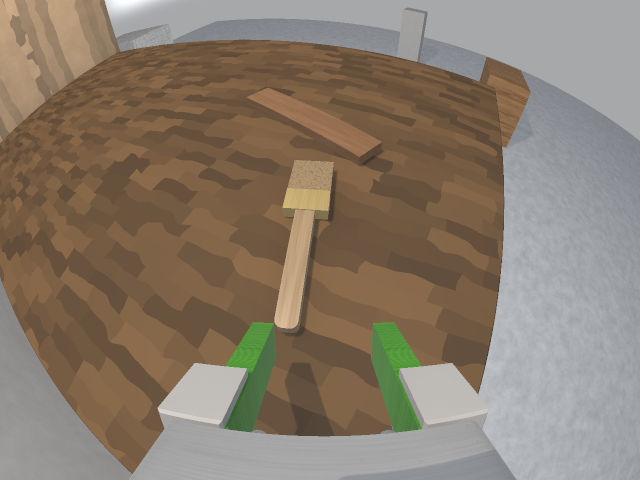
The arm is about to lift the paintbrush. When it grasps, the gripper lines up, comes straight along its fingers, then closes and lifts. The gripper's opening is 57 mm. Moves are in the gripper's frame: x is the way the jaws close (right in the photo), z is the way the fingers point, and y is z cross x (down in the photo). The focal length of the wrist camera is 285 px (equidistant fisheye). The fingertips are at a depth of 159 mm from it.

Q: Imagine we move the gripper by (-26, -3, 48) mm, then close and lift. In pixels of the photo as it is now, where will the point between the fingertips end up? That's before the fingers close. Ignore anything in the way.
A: (287, 310)

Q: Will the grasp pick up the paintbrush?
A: Yes
